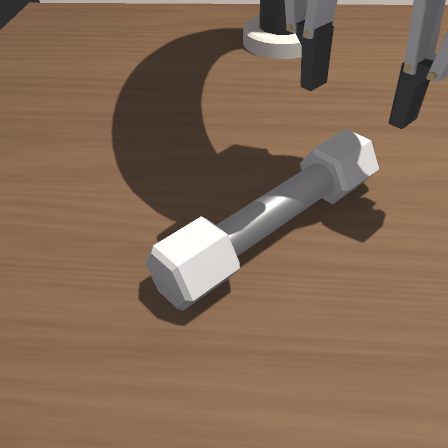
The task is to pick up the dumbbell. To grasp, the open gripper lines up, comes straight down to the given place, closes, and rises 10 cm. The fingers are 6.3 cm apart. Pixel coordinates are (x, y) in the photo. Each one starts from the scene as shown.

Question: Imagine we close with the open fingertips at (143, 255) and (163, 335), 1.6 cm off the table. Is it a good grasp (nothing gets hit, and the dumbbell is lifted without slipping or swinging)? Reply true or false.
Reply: false

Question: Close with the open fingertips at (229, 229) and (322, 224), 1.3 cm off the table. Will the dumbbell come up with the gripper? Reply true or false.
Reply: false

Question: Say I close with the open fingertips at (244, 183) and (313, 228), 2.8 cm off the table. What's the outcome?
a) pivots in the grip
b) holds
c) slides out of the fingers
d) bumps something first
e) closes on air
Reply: c

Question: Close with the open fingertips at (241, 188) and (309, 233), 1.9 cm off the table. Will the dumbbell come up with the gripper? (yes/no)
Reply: yes

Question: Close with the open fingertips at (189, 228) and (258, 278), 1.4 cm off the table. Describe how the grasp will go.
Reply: It swings in the fingers, since they grip too far from its center of mass.

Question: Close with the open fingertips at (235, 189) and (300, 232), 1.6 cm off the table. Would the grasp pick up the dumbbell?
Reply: Yes

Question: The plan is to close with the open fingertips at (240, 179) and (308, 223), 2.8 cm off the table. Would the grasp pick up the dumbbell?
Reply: No.

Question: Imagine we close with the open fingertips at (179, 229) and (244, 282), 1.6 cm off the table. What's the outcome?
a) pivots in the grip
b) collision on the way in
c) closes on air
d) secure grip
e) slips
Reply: a

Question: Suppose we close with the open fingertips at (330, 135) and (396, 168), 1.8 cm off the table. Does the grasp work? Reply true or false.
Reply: false

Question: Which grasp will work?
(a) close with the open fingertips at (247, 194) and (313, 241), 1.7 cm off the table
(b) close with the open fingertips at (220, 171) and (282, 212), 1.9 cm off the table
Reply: (a)

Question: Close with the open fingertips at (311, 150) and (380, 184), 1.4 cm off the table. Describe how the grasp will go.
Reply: It swings in the fingers, since they grip too far from its center of mass.

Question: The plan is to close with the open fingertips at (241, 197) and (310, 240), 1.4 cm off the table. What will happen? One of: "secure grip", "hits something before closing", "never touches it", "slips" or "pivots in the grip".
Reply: secure grip

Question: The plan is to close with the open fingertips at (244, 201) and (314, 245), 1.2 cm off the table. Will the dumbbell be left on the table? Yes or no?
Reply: No

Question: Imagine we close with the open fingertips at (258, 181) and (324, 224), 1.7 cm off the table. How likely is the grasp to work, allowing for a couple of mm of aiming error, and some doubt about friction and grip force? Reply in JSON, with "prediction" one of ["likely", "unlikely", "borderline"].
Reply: {"prediction": "likely"}
